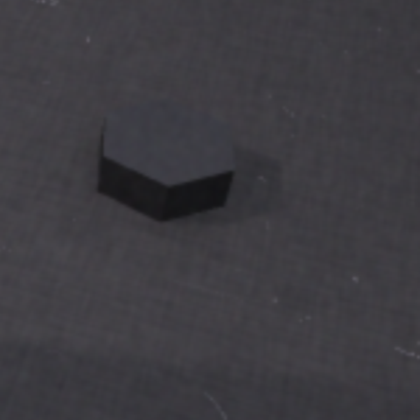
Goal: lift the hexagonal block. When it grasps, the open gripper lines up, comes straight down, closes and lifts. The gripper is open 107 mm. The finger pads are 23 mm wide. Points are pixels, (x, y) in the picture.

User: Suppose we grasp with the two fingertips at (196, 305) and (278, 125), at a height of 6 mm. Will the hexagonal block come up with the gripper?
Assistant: No.
